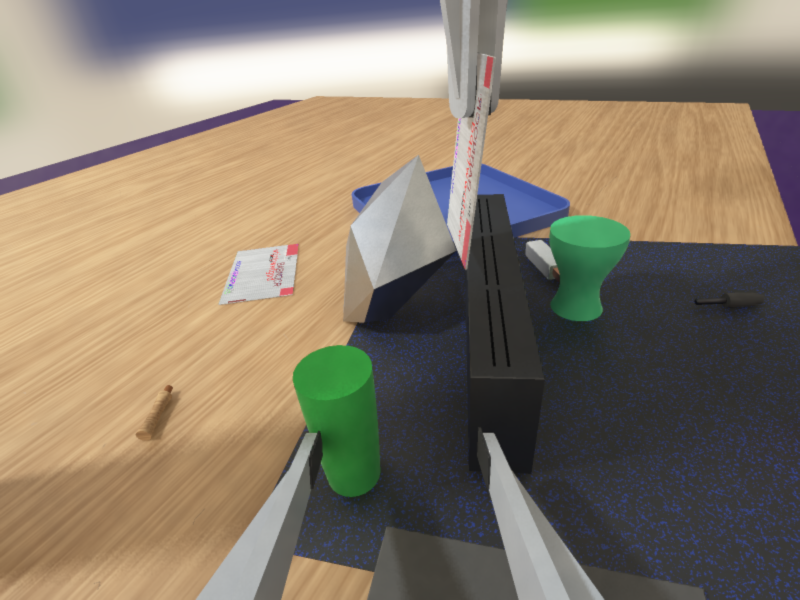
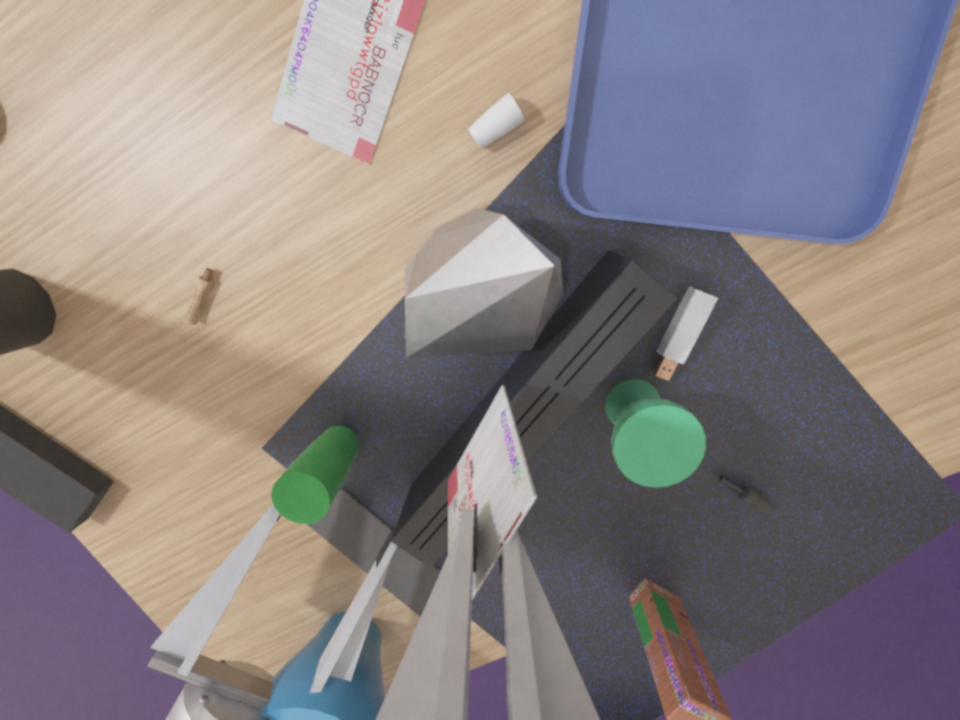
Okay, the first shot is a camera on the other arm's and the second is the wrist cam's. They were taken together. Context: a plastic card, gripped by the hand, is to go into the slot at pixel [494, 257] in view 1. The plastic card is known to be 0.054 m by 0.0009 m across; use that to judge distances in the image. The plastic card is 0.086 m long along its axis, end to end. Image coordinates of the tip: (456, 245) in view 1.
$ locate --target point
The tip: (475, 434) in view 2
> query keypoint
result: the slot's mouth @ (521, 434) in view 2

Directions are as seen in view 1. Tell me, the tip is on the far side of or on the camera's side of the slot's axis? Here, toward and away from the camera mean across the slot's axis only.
Camera's side
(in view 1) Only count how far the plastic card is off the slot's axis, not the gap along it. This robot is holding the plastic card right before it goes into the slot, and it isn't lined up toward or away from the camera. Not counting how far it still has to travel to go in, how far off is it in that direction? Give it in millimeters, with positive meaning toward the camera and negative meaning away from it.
+9.9 mm
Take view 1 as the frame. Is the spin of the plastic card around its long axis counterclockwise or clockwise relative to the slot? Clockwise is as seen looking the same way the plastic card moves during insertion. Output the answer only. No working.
Counterclockwise
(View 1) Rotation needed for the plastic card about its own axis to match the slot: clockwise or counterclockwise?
Clockwise
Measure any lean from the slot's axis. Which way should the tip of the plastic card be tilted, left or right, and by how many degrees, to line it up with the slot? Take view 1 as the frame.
Right, 6 degrees
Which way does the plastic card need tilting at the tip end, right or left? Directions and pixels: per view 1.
Right
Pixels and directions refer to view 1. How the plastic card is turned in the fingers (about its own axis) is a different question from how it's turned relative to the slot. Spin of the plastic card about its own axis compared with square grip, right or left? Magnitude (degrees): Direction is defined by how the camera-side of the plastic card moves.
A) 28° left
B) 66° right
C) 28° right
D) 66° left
A
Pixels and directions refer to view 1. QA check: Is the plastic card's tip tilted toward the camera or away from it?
The tip is tilted 3° toward the camera.
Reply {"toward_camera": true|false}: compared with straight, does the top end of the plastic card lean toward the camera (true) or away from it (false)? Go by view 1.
{"toward_camera": false}
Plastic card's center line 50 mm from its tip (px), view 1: (467, 143)
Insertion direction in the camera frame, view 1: [0.08, 0.83, 0.55]
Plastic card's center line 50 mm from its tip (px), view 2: (482, 497)
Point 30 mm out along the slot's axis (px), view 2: (523, 464)
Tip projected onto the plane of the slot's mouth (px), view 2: (477, 423)
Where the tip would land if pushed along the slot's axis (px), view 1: (456, 266)
